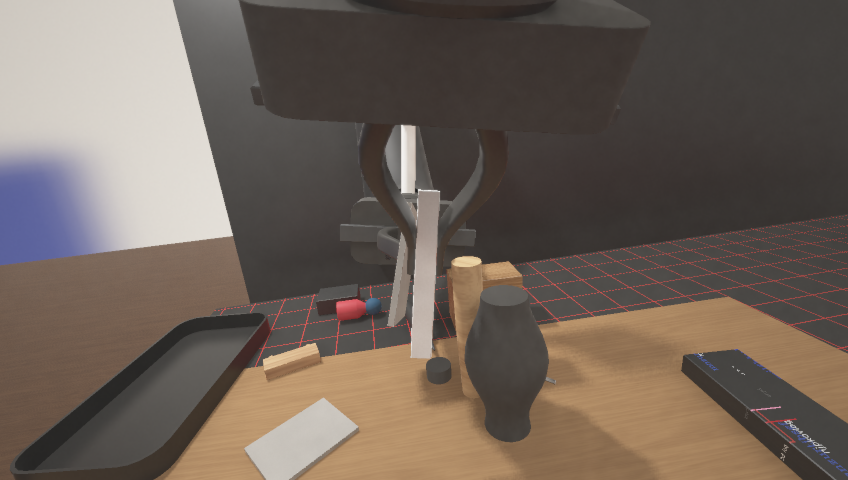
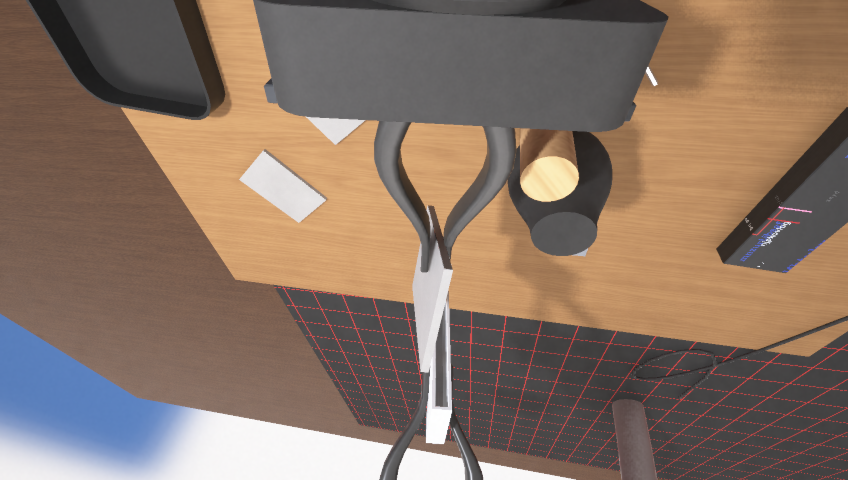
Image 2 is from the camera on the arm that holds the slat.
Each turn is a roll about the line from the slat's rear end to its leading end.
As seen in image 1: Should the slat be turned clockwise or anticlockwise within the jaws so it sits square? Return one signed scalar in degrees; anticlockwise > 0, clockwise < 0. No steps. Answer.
+6
